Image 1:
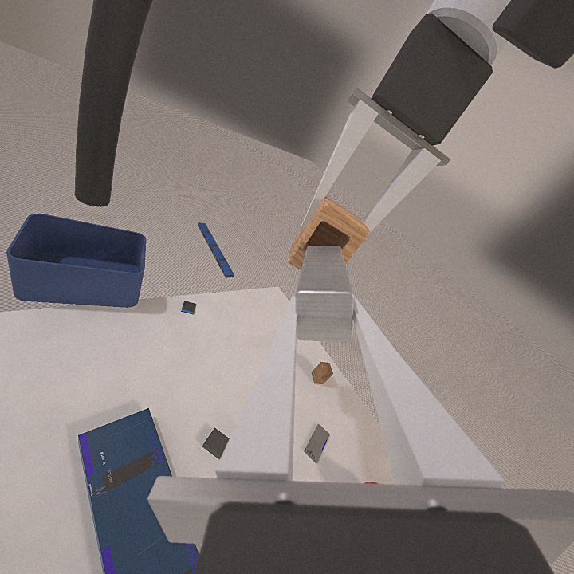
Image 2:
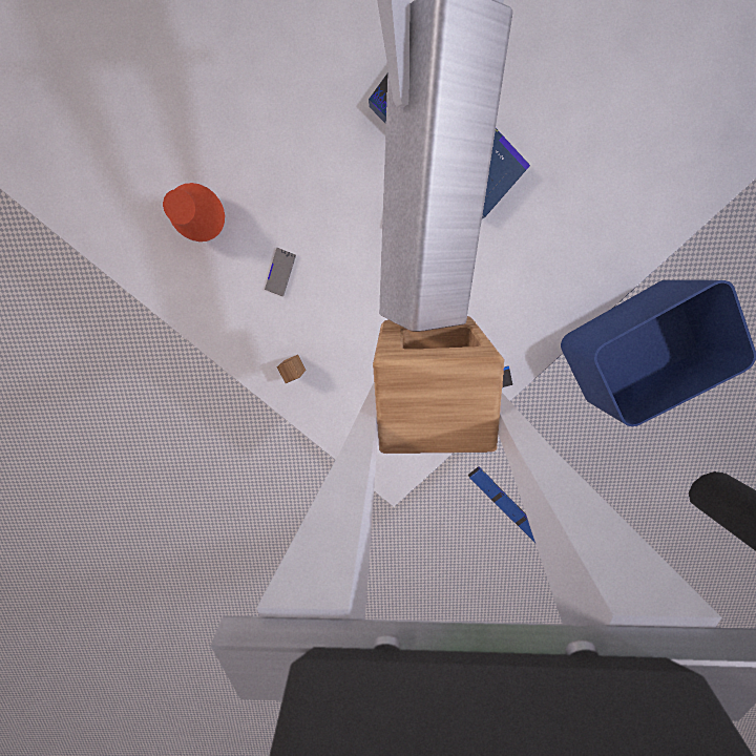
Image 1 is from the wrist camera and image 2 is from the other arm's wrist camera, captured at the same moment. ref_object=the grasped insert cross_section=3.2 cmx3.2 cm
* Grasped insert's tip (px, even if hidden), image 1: [323, 262]
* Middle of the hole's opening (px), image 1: [326, 244]
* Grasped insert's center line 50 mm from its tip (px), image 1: [323, 281]
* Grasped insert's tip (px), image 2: [421, 319]
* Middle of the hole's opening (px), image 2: [438, 335]
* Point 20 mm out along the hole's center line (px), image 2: [438, 290]
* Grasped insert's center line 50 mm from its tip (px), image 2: [432, 203]
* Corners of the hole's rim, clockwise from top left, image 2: [402, 328], [468, 325], [482, 345], [402, 348]
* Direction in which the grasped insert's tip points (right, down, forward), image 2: [-0.03, 0.90, 0.44]
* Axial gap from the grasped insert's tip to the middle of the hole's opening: 4 mm
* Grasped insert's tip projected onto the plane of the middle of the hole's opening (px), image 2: [421, 327]
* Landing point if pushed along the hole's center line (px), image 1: [323, 260]
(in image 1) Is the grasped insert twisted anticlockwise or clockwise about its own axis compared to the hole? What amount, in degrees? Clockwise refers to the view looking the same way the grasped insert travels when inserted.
Anticlockwise, 33.1°
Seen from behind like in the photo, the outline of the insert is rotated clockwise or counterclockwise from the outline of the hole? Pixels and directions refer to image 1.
counterclockwise
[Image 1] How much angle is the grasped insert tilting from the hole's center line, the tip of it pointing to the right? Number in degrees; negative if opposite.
2.3
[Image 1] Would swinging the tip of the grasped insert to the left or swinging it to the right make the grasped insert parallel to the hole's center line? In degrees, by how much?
Left, 2.3°
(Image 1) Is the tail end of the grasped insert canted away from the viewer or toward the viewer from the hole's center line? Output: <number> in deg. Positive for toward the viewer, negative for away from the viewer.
5.9
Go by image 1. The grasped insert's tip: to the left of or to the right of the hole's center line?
Left
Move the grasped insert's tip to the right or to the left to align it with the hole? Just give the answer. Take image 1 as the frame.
Right
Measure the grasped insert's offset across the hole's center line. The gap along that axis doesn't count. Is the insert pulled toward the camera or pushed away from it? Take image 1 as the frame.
pushed
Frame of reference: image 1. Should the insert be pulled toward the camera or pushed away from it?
pulled
